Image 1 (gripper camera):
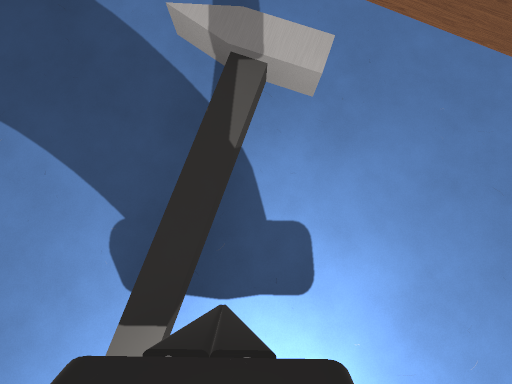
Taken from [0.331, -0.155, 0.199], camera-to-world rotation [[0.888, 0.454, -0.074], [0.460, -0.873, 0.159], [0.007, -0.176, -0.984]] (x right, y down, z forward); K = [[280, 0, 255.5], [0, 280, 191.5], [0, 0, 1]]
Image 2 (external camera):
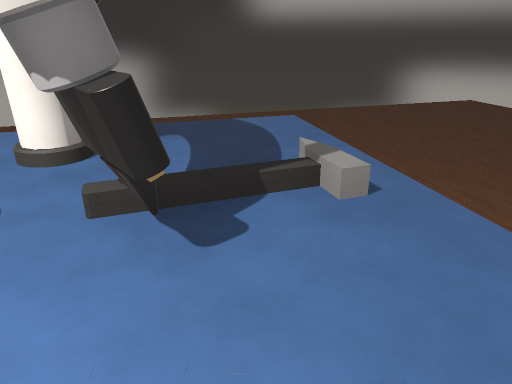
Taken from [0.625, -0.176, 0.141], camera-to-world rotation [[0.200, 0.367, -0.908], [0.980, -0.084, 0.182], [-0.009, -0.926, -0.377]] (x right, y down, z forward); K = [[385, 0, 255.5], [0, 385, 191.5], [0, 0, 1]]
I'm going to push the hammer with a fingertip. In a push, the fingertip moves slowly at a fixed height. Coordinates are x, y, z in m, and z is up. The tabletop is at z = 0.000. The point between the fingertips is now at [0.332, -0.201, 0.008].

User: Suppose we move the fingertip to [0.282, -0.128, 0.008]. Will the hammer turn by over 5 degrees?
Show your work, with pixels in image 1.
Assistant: The push goes from [223, 307] to [210, 173].
In image 1, it goes mostly up.
The center of mass is at [254, 64]. Projected to the push's height, it's at [254, 69].
The push's line passes left of the center of mass.
Pushing up, left of the center of mass, turns it clockwise.
Answer: Yes

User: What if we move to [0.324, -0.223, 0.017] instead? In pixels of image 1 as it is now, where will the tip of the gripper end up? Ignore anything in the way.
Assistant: [192, 338]
